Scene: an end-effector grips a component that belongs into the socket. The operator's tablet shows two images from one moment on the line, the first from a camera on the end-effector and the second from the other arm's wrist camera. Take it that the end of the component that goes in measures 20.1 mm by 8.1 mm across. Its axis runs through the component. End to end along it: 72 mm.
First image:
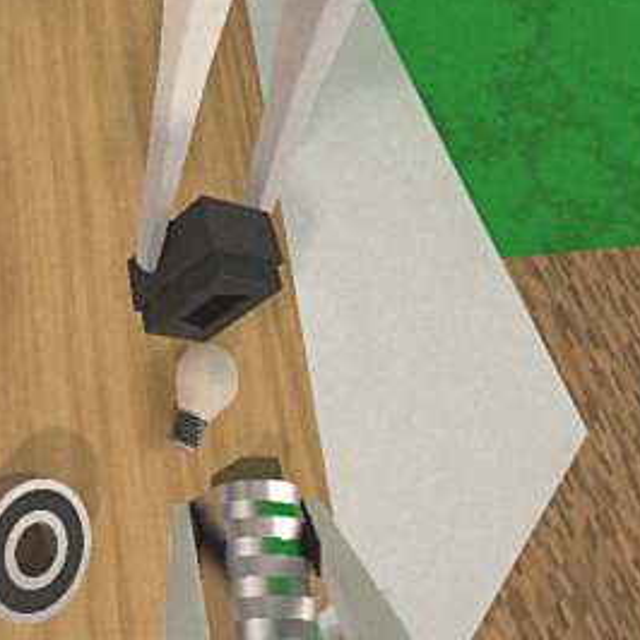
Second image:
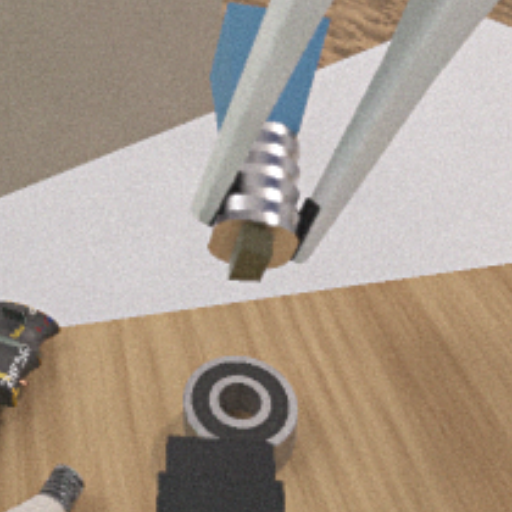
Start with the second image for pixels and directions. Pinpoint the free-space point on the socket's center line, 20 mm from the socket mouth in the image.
(218, 365)

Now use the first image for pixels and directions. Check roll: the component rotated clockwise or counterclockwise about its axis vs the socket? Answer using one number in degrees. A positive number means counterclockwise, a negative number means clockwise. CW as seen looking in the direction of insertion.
9

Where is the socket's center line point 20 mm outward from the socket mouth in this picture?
(228, 385)

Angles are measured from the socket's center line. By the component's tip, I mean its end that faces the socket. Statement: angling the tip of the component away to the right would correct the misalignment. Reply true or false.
false

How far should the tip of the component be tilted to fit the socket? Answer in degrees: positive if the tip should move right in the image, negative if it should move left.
-6°

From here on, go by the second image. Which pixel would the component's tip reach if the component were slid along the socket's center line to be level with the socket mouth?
(255, 452)

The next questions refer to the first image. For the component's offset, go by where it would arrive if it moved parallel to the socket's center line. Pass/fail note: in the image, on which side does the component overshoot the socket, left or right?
Left

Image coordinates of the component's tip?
(241, 468)

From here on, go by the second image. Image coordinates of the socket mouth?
(219, 456)

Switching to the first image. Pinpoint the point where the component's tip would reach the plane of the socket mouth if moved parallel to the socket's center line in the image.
(205, 297)

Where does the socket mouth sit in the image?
(212, 312)

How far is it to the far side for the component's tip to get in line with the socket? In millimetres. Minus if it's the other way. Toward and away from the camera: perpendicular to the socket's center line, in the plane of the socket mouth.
10.2

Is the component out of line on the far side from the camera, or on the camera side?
On the camera side, 10.2 mm.

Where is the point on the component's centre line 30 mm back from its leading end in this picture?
(260, 630)

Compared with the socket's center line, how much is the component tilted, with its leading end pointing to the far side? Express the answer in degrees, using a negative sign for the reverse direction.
2

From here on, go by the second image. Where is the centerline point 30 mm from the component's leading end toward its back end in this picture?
(257, 166)

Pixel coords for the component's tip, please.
(250, 267)
